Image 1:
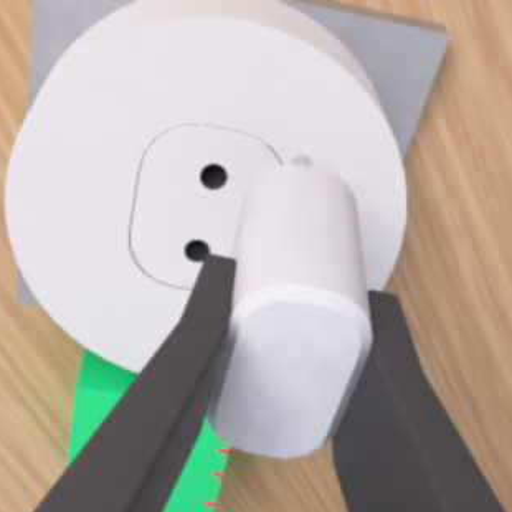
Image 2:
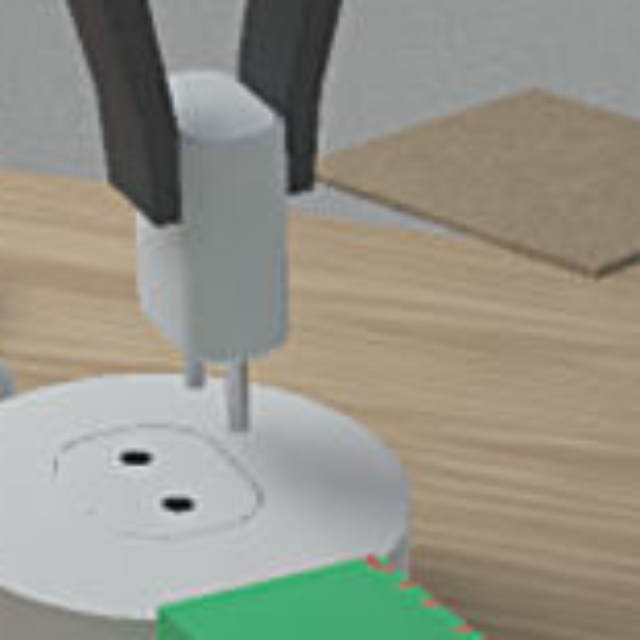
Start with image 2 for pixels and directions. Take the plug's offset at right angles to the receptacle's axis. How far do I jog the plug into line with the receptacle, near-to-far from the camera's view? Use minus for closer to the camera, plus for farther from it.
-16.3 mm

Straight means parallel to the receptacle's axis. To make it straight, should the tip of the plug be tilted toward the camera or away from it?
The tip should be tilted 1.7° toward the camera.

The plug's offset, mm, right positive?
10.8 mm

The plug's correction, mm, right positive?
-10.8 mm

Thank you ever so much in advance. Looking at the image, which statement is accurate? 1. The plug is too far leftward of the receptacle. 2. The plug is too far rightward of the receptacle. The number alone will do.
2

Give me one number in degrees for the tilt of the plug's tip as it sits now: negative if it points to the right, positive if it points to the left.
-3.5°

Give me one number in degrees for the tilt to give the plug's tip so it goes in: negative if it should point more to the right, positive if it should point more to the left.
+3.5°
